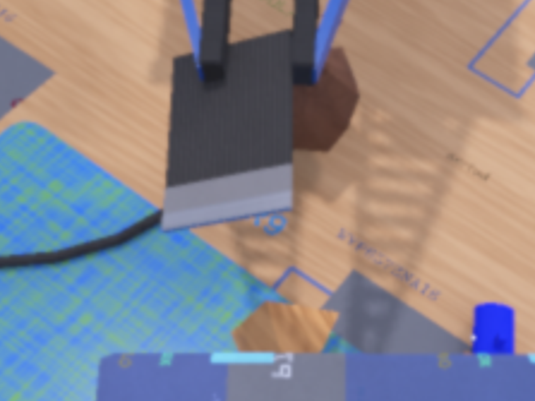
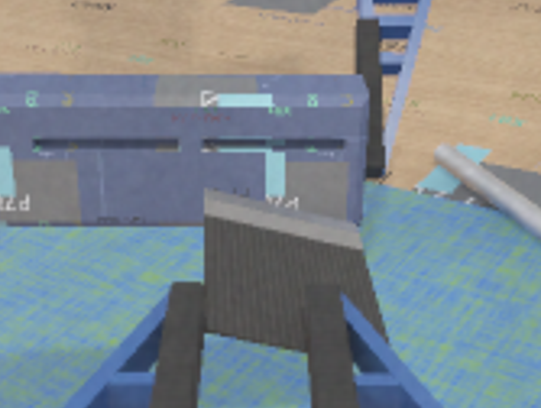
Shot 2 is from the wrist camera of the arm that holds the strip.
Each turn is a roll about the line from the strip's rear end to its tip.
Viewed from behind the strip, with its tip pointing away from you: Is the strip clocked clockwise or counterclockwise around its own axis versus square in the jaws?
clockwise

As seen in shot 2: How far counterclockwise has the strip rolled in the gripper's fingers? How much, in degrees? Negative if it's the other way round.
-15

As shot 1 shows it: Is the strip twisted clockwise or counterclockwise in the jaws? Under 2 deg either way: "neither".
counterclockwise

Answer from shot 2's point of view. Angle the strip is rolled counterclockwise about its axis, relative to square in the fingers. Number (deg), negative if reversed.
-15
